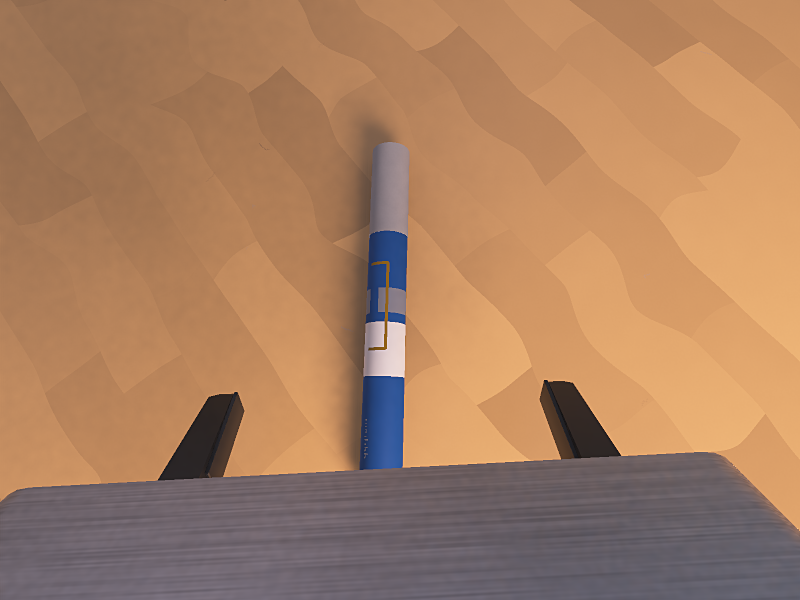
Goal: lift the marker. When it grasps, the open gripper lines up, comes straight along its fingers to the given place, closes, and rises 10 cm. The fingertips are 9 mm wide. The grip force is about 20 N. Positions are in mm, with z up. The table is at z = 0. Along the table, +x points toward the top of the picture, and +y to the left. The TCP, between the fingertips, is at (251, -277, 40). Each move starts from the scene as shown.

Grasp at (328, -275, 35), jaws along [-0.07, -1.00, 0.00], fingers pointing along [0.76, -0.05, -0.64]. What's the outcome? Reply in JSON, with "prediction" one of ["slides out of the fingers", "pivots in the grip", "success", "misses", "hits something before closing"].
{"prediction": "misses"}

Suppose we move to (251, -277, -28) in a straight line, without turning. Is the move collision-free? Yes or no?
No

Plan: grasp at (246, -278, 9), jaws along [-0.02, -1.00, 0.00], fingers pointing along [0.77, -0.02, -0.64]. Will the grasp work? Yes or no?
Yes

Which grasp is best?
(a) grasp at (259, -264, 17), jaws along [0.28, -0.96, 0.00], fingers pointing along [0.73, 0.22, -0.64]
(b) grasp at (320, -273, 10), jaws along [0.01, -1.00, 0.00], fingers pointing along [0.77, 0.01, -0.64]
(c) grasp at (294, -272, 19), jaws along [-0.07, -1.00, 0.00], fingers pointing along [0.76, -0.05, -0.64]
(b)

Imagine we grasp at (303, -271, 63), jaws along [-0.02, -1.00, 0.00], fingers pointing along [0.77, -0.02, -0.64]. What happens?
The fingers miss it, and close on air.
